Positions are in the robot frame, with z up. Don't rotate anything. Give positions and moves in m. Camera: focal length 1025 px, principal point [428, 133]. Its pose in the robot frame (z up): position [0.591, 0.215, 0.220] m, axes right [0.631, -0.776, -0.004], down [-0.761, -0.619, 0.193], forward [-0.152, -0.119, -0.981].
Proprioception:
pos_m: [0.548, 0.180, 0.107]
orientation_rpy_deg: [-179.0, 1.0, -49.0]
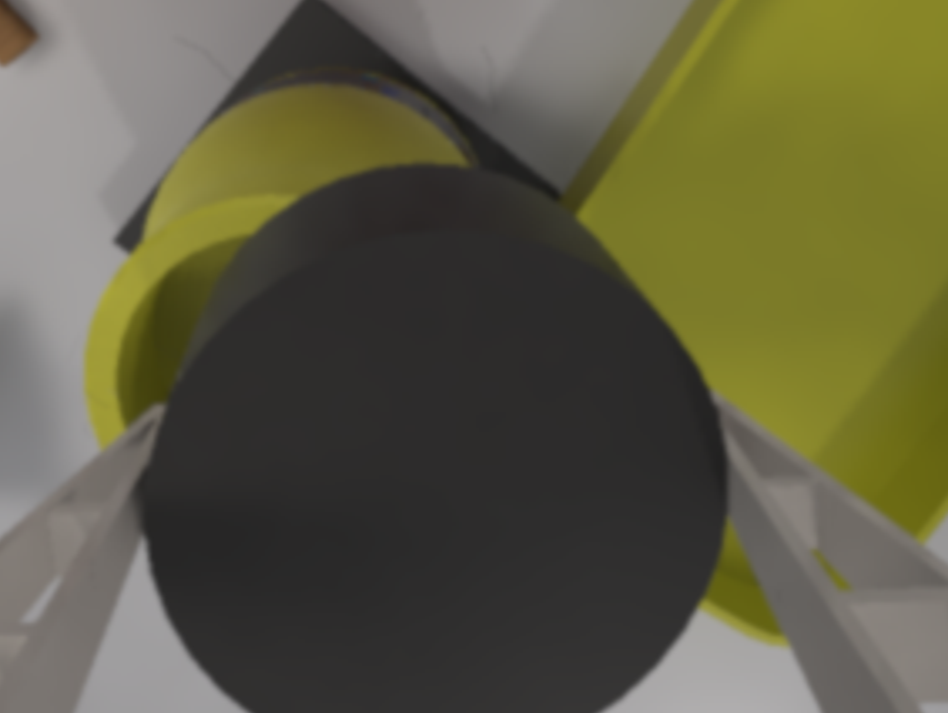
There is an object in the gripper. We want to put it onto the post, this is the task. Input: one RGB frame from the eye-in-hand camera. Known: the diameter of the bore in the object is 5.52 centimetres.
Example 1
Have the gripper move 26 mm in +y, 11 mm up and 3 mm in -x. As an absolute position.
[0.545, 0.206, 0.118]

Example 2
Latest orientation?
[-179.0, 1.0, -49.0]
